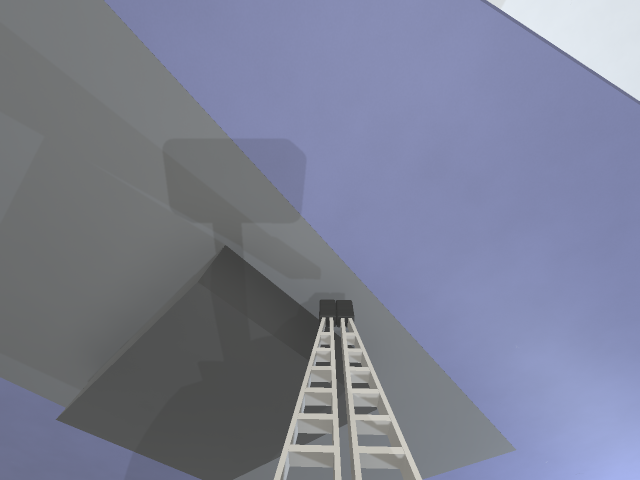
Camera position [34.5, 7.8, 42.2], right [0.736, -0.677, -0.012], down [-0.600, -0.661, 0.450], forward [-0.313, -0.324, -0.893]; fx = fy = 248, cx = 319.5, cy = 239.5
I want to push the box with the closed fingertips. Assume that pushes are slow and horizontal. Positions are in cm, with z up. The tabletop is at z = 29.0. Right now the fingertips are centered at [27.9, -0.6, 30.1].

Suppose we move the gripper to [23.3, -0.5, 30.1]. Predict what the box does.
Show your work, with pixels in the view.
The push goes from [335, 304] to [283, 338].
In the view, it goes mostly left.
The center of mass is at [221, 387]. Projected to the push's height, it's at [225, 377].
The push's line passes through the center of mass.
Pushing left, through the center of mass, slides it with almost no turn.
Answer: It slides along with almost no turn.

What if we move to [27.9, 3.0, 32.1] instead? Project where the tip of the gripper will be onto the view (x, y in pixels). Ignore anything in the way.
[291, 289]

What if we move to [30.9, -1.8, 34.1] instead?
[406, 344]

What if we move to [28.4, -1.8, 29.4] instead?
[352, 302]
